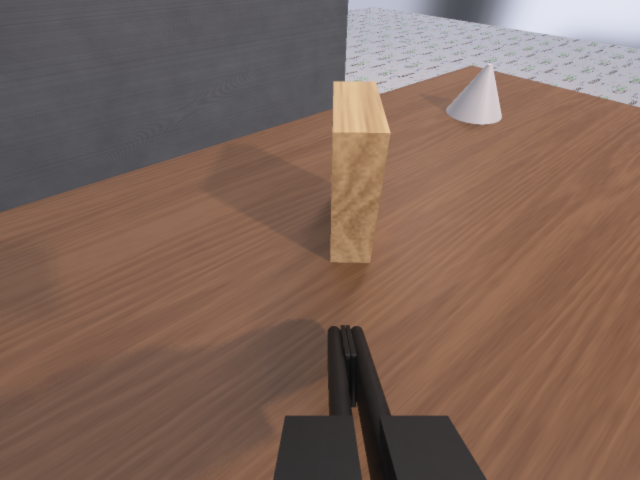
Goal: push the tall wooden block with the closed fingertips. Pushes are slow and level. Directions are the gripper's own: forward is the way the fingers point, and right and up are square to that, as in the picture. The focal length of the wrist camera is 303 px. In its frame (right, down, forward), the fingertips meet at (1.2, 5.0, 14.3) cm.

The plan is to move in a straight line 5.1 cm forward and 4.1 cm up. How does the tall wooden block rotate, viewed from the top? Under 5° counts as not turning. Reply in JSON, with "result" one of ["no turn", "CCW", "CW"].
{"result": "no turn"}

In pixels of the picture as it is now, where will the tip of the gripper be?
(339, 246)

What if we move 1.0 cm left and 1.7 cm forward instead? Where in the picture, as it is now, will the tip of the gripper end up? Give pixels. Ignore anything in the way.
(323, 331)

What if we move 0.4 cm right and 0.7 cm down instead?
(353, 359)
